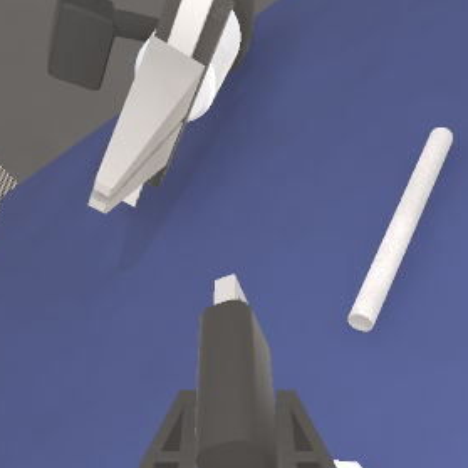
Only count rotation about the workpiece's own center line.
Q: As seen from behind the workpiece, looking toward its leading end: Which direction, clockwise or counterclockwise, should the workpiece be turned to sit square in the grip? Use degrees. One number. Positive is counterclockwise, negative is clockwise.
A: -21
